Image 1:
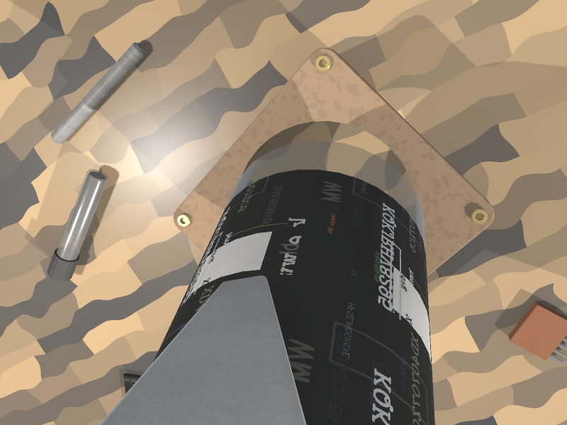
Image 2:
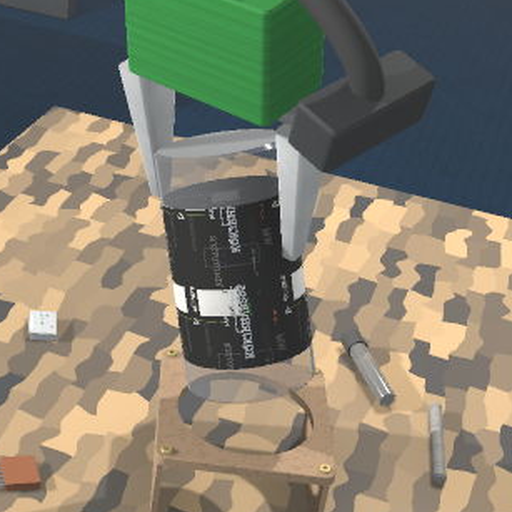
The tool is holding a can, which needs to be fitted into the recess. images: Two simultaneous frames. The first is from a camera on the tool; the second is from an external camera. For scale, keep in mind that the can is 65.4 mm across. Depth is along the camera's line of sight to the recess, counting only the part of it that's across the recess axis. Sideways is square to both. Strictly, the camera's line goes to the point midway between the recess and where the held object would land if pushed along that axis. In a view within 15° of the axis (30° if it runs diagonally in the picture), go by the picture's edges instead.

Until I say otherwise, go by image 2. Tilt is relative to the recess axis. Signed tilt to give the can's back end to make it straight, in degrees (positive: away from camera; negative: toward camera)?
-12.4°
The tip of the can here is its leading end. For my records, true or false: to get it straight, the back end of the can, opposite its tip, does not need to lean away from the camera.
True
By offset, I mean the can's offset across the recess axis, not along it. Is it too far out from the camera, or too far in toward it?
Too far in toward the camera, 5.6 mm.
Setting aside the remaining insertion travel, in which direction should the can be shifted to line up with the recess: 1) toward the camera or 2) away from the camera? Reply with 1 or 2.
2
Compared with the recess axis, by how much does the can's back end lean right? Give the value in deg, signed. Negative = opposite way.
-16.7
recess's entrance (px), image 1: (323, 213)
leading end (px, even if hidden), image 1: (324, 222)
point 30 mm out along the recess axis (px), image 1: (309, 237)
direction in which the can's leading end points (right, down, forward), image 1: [0.19, -0.59, 0.78]
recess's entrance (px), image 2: (245, 411)
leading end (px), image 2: (251, 380)
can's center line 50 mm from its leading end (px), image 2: (239, 286)
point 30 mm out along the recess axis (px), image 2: (253, 364)
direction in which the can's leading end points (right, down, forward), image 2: [0.15, 0.96, 0.23]
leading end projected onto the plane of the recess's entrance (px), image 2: (244, 417)
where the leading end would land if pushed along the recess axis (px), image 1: (334, 204)
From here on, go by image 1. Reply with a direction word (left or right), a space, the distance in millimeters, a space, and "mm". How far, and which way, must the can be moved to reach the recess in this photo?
left 2.0 mm
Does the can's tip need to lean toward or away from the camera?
It needs to lean away from the camera.
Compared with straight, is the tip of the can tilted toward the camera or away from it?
The tip is tilted 17.9° toward the camera.
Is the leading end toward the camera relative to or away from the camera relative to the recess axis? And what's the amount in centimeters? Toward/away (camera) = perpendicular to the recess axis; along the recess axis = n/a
toward, 0.53 cm
